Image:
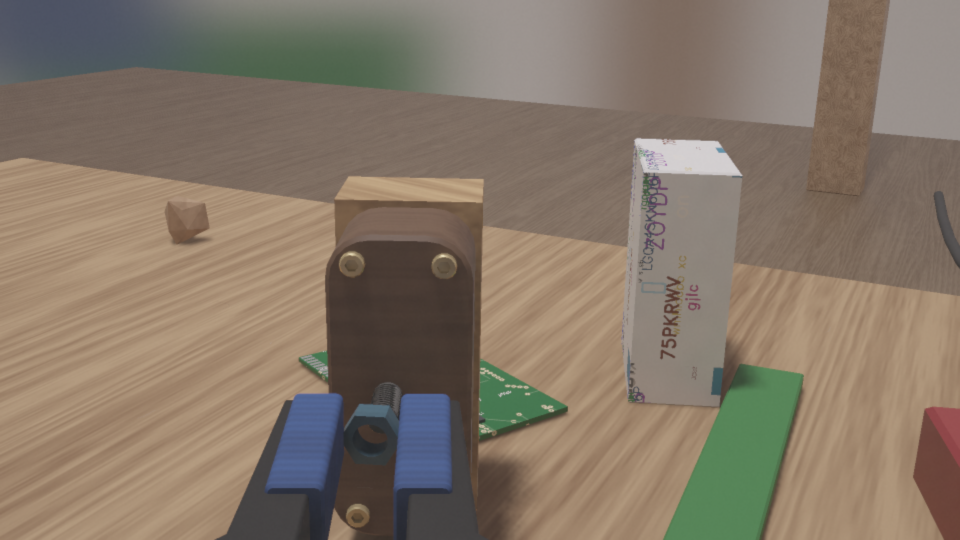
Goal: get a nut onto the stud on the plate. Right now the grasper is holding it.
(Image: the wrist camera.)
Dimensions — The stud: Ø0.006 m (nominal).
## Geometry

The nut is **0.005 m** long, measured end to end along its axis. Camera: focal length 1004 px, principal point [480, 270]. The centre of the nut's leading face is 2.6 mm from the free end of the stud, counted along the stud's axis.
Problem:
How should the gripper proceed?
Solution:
Tilt the nut's tail end 3 degrees right, pivoting on its leading end. Move the nut 1 mm right. Then push it straight on.
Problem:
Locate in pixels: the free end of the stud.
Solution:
[382, 420]
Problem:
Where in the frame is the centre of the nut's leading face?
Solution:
[375, 427]
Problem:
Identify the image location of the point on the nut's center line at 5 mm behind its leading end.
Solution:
[370, 440]
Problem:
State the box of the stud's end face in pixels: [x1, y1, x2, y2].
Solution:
[366, 406, 397, 434]
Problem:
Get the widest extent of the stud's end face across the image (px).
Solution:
31 px
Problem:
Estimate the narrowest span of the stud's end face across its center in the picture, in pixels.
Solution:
28 px
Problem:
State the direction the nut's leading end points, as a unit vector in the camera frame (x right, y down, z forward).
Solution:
[0.07, -0.30, 0.95]
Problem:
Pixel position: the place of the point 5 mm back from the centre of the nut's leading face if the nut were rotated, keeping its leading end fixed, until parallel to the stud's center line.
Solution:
[371, 440]
